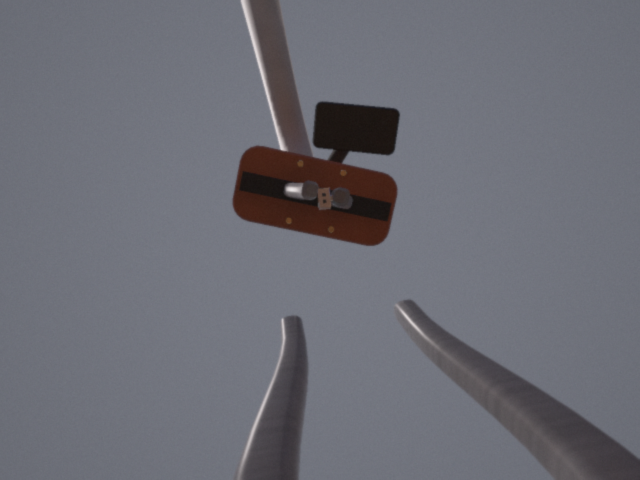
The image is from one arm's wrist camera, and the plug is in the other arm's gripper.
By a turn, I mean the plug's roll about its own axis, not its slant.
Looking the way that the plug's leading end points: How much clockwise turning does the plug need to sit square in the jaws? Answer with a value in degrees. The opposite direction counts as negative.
-18

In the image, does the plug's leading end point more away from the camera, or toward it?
Toward

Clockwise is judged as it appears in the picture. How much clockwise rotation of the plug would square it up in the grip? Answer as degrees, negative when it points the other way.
+18

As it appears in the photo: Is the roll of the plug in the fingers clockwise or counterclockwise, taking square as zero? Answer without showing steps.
Counterclockwise
